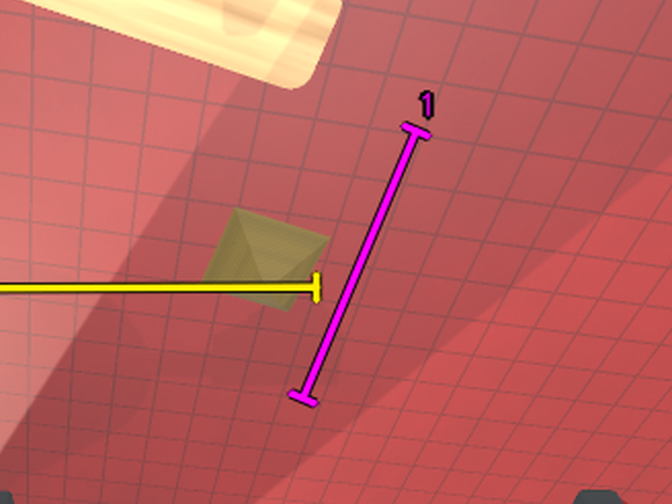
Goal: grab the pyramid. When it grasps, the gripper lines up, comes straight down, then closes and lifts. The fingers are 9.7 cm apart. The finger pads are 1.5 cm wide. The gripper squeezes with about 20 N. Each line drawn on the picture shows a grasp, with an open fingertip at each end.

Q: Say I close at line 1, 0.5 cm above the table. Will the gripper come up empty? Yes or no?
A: Yes
